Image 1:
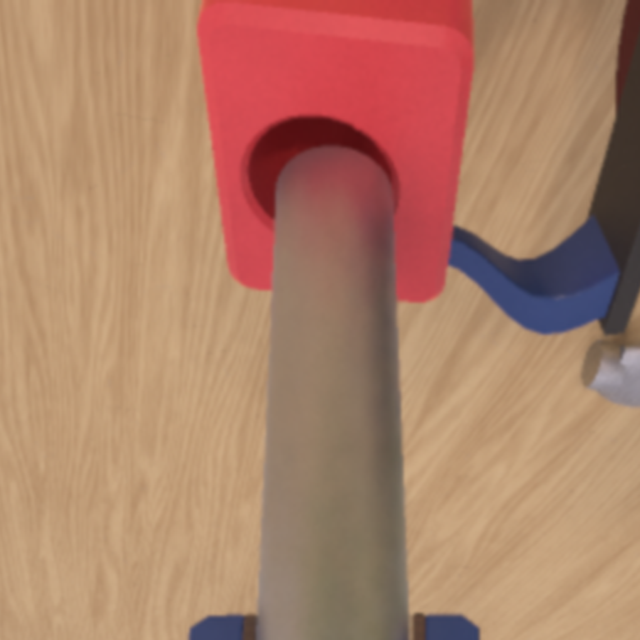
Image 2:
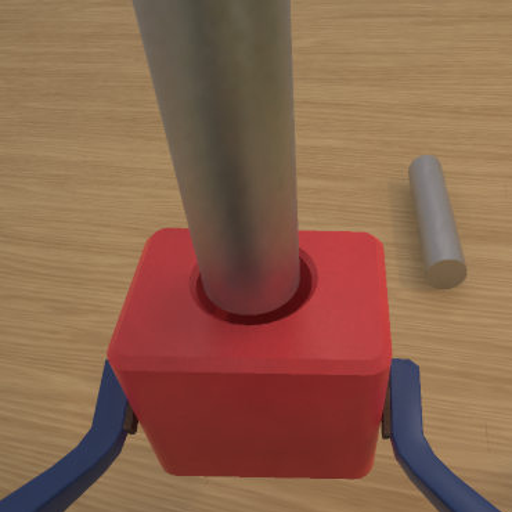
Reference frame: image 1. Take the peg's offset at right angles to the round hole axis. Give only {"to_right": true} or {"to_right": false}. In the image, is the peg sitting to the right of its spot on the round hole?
{"to_right": true}

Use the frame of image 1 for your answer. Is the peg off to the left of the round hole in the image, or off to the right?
It's off to the right.

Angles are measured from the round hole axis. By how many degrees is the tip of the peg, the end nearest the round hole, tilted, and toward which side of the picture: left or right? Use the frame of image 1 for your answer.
3° to the left

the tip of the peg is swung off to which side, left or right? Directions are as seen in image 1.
left

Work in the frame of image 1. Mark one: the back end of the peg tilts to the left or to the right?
right
